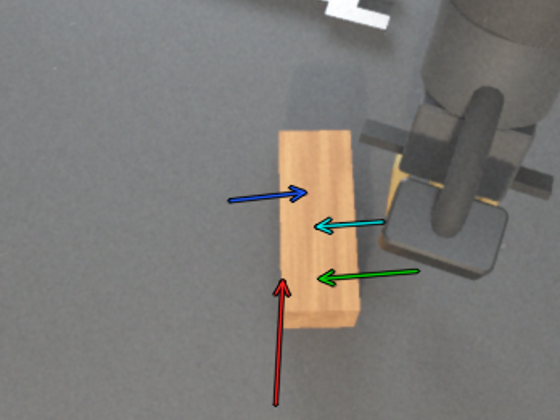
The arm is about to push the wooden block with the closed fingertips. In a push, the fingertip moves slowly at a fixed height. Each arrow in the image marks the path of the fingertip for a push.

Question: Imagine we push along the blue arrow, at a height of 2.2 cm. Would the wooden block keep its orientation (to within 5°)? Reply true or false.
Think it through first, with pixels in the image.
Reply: The push goes from (230, 200) to (304, 192).
In the image, it goes mostly right.
The center of mass is at (316, 229).
The push's line passes above the center of mass.
Pushing right, above the center of mass, turns it clockwise.
Answer: false
